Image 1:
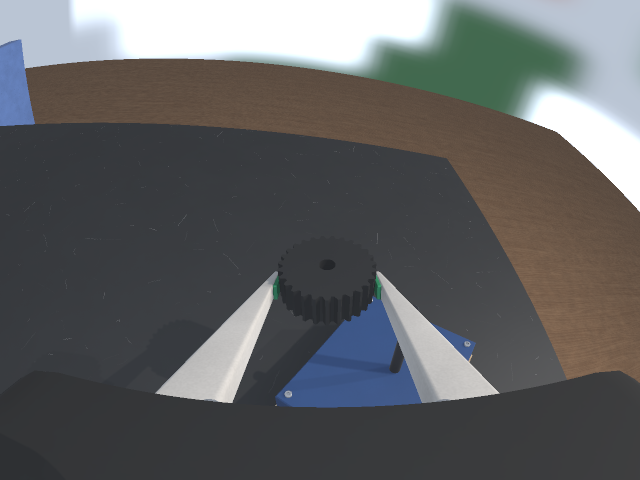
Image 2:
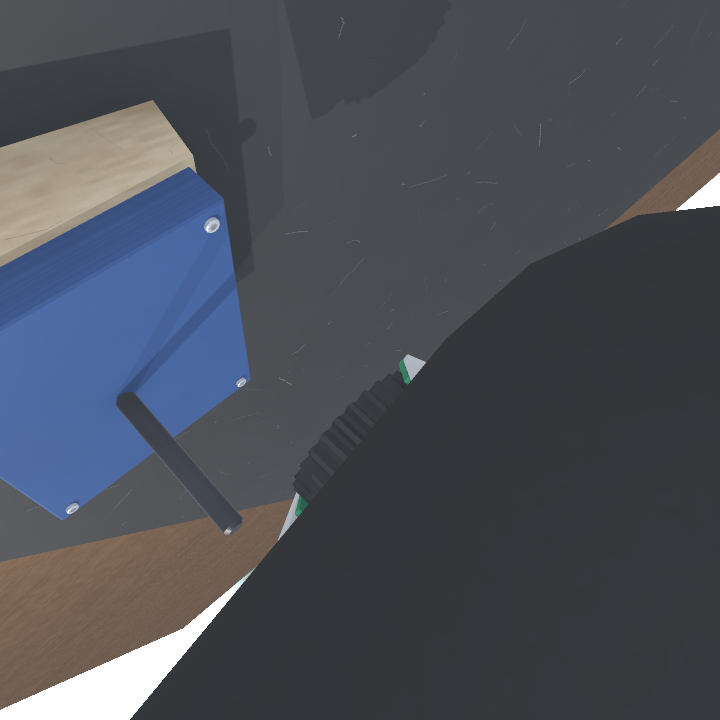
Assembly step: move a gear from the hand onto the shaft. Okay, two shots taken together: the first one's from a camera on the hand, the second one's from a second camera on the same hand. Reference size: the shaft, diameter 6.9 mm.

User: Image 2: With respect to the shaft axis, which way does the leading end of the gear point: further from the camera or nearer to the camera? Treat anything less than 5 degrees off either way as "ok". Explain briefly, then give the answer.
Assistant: If it were straight, the gear would be seen about 77° from end-on
It's seen about 77° from end-on
Its rear end leans 77 - 77 = 0°
Final answer: ok
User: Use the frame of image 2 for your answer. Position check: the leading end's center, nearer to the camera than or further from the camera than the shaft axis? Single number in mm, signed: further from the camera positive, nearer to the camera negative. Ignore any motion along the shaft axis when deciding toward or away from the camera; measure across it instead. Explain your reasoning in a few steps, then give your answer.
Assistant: Image 2: leading end at [351, 431], shaft at [236, 528]
Image 1: leading end at [327, 289], shaft at [413, 308]
Let g be the gap along the axis, d the offset away from image 2's camera, and s the offset to the right in image 2
s ≈ 42.2 mm
In image 2 it looks 1.3 mm out along the axis: 0.97 g + 0.23 d - 0.03 s = 1.3
In image 1 it looks -3.0 mm out along the axis: 0.7 g + 0.71 d + 0.01 s = -3.0
Solving: g = 4.9 mm, d = -9.7 mm
Final answer: -9.7
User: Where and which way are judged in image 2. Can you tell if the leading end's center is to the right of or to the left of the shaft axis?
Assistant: Right
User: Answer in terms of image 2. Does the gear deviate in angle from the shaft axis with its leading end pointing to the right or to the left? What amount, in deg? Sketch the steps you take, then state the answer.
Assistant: Leading end at [351, 431]
10 mm back along its center line: [376, 455]
If it were straight, that would be at [375, 456]
The difference has a component of 0.9 px to the right
At about 3.55 px/mm, that's 0.9 / 3.55 = 0.3 mm
Its rear end leans asin(0.3 / 10) = 2° that way, so its leading end points to the left
Final answer: Left, 2 degrees
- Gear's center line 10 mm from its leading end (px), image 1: [327, 274]
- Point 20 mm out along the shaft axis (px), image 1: [421, 278]
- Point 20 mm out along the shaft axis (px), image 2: [281, 582]
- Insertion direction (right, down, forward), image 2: [-0.70, -0.66, 0.29]
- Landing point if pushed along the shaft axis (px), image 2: [339, 419]
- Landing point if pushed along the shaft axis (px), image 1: [326, 296]
